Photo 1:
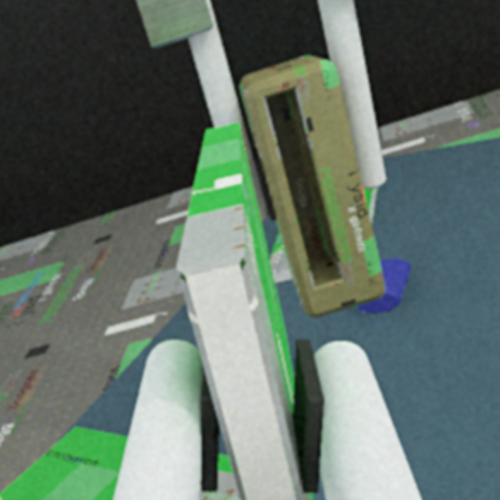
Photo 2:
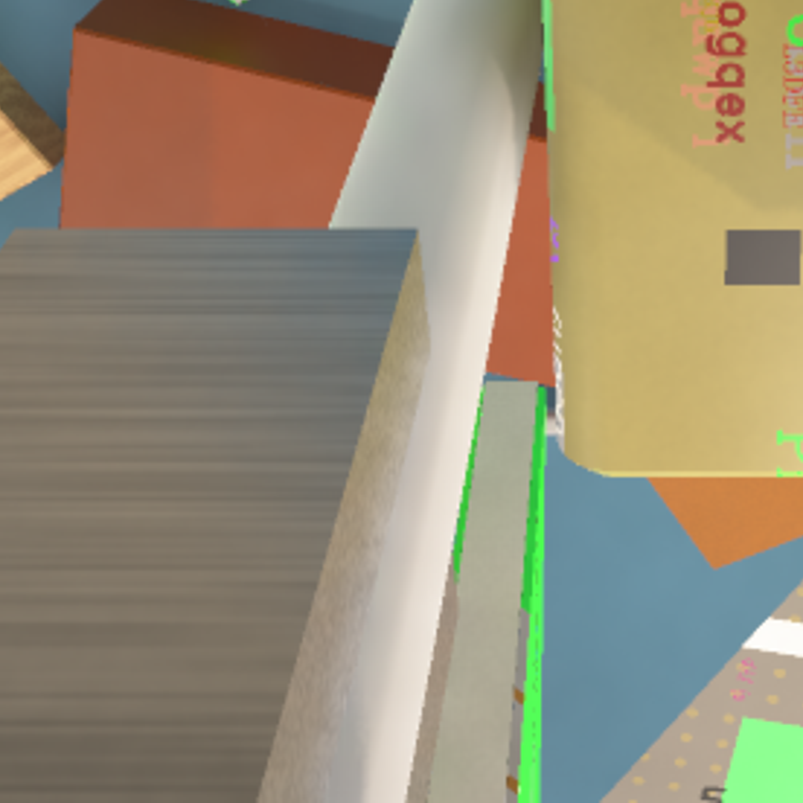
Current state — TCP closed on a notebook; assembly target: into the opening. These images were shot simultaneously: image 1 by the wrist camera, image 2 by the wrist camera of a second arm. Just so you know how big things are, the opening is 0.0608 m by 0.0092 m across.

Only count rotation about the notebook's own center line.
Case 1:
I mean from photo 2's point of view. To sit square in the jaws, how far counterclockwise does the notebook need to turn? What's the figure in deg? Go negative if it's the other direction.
13.9
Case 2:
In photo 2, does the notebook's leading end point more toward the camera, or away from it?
Toward
